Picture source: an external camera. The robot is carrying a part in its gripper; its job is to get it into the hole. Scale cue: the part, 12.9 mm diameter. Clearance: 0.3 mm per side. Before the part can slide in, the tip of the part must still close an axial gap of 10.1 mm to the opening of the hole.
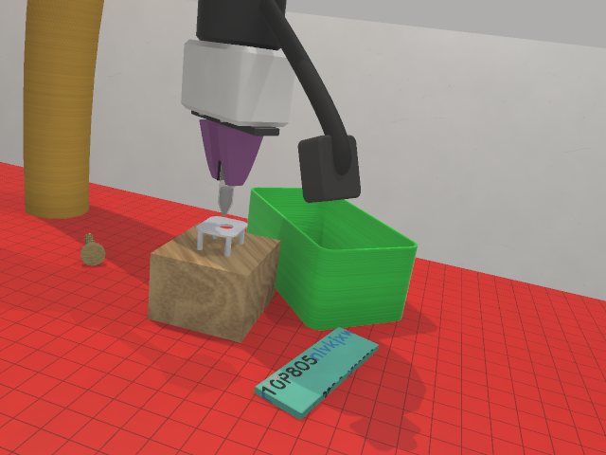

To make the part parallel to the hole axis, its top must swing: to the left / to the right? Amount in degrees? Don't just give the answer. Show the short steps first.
Bottom at (224, 215)
20 mm back along its center line: (226, 194)
If it were straight, that would be at (226, 194)
The difference has a component of 0.0 px to the right
At about 1.16 px/mm, that's 0.0 / 1.16 = 0.0 mm
Its top leans asin(0.0 / 20) = 0° that way
So: 0°
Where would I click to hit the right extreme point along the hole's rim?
(233, 226)
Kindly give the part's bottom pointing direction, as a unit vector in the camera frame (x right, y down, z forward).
[-0.13, 0.93, 0.33]
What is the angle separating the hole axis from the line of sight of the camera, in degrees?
71°
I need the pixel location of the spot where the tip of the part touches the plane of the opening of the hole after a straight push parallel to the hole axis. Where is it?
(223, 226)
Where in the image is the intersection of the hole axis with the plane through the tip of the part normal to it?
(226, 215)
